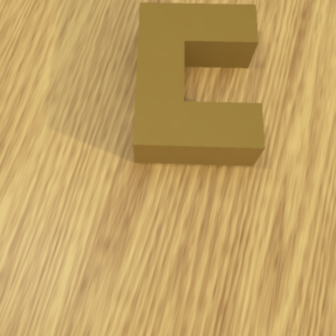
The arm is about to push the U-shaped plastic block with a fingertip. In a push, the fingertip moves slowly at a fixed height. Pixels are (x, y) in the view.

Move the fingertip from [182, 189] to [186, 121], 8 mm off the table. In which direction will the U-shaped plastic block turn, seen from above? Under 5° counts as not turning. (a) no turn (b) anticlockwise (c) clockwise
a
